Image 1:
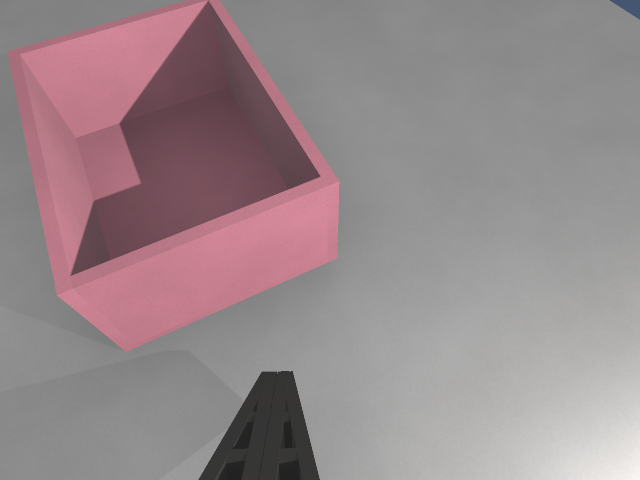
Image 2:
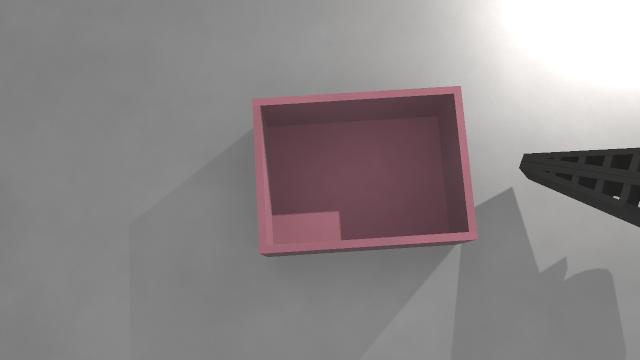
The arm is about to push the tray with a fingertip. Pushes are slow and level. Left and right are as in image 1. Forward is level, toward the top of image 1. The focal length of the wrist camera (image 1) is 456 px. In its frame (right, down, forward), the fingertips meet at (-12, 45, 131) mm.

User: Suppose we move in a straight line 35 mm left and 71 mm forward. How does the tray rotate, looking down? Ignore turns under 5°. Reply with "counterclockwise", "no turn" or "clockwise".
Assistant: no turn

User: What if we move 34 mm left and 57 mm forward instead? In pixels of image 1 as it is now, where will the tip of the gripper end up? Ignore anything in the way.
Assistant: (191, 229)

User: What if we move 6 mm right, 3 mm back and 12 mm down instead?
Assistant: (301, 416)

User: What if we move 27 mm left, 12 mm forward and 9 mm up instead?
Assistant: (183, 346)

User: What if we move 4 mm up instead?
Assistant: (277, 393)
